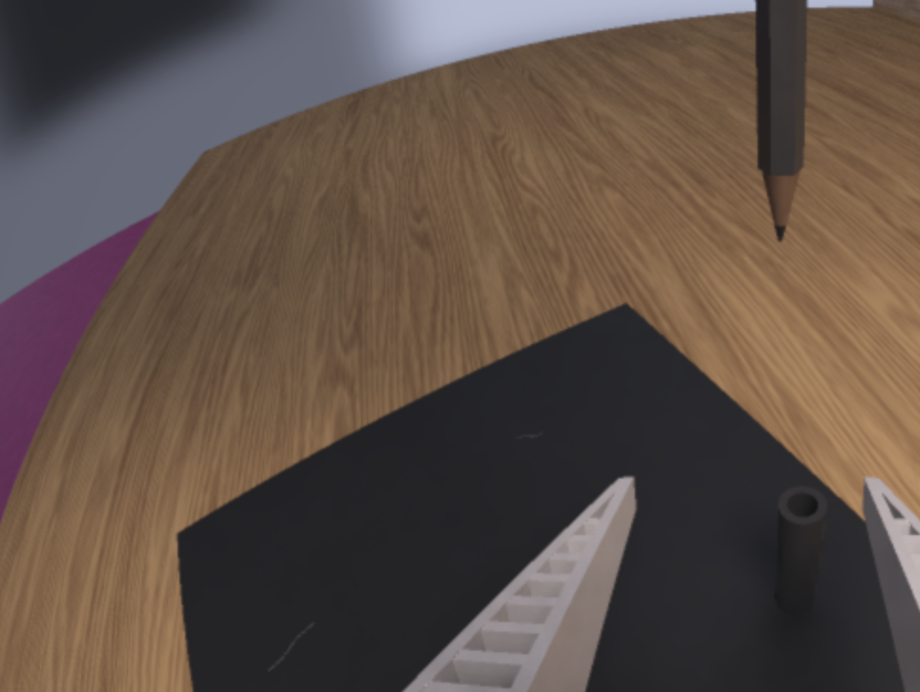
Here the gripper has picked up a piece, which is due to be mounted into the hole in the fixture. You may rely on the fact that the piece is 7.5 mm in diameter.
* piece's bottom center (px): (780, 240)
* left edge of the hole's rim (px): (787, 504)
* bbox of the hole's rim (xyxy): [787, 492, 818, 517]
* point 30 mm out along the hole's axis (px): (809, 419)
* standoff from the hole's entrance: 77.0 mm
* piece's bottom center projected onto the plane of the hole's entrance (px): (773, 516)
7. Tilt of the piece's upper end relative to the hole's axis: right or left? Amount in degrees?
left, 1 degree
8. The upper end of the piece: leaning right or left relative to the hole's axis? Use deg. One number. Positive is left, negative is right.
1
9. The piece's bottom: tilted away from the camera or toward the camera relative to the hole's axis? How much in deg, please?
away, 1 degree
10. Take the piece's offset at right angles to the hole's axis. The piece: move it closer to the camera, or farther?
Farther
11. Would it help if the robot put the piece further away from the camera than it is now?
Yes
